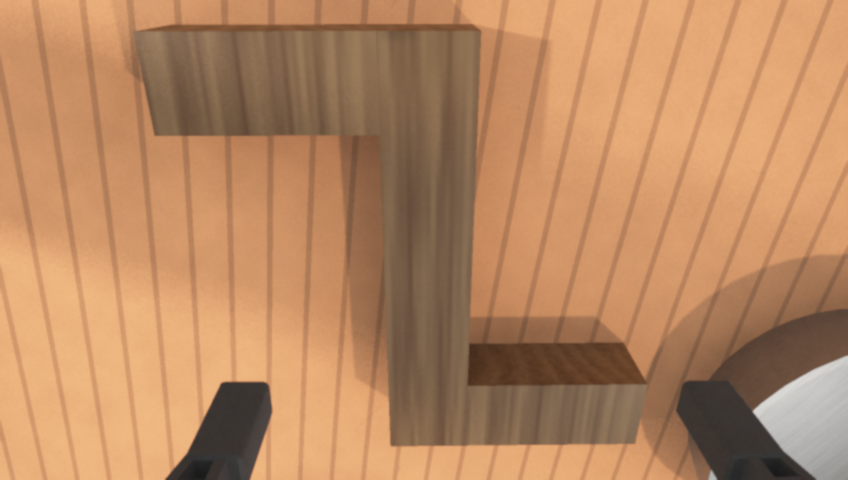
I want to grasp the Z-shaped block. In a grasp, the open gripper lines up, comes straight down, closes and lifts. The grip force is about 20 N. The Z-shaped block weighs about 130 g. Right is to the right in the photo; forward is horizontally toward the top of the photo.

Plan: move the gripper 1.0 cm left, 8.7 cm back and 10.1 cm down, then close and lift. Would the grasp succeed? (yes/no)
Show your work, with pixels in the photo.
Open fingertips: (331, 399) and (504, 399)
Their height above the table: 1.4 cm
Way in: a finger hits the Z-shaped block at (510, 425).
Answer: no
